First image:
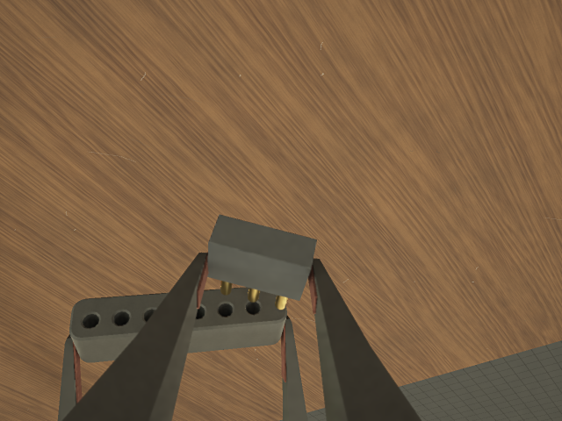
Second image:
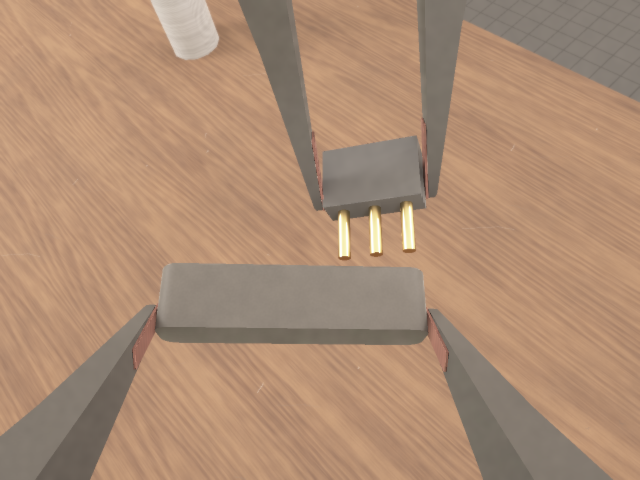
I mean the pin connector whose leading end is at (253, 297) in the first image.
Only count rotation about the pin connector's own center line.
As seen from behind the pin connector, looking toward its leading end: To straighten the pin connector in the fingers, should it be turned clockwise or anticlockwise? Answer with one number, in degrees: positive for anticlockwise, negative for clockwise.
11
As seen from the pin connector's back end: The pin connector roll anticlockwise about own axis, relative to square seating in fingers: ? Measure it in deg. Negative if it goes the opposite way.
-11
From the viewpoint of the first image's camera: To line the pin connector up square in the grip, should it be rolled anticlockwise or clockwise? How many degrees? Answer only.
Anticlockwise, 11°
